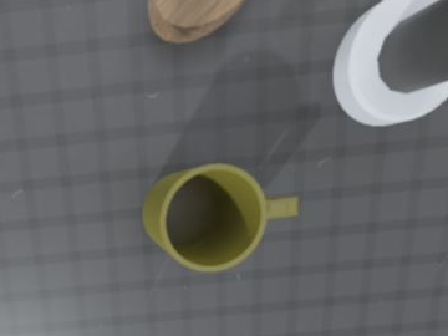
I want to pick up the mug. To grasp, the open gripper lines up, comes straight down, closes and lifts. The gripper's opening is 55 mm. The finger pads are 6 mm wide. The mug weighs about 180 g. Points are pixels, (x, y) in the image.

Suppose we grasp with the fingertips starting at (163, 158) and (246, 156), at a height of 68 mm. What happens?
A finger catches its edge, and pushes it aside.
